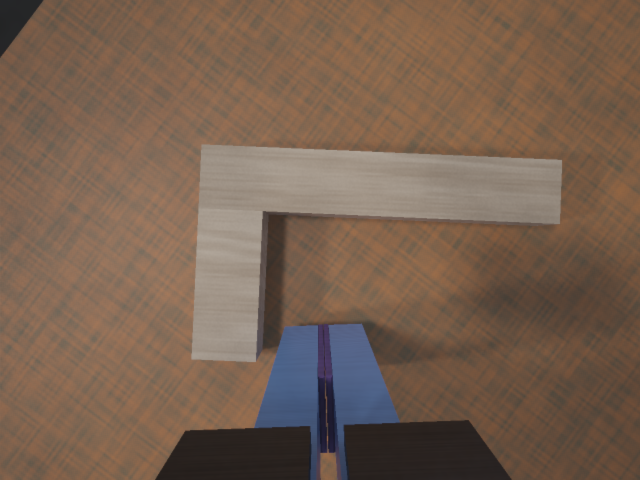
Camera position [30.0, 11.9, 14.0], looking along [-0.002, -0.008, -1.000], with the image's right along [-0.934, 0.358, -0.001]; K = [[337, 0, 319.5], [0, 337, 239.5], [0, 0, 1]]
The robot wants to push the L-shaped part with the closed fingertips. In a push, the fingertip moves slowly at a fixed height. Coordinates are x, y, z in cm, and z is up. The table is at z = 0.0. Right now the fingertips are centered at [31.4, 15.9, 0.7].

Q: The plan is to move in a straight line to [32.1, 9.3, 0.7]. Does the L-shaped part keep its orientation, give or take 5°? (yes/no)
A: no

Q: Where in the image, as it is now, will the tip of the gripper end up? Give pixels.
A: [248, 200]

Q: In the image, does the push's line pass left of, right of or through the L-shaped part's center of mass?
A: Left of it

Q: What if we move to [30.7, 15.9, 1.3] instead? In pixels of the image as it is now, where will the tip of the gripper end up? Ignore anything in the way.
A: [343, 349]

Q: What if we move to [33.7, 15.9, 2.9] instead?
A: [260, 397]

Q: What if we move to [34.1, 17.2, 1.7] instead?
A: [268, 420]
